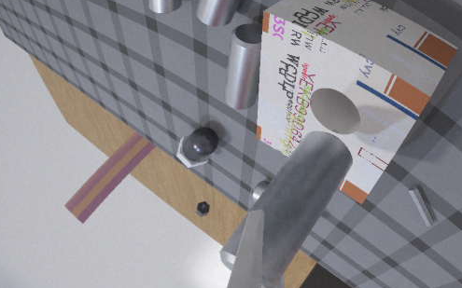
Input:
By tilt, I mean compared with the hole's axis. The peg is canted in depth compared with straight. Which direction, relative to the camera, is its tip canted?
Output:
Toward the camera
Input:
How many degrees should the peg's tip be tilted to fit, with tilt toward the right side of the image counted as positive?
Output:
3°
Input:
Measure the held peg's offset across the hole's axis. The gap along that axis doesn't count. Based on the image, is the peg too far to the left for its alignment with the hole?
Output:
No
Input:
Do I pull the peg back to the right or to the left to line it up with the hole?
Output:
left
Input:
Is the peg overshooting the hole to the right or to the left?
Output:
right
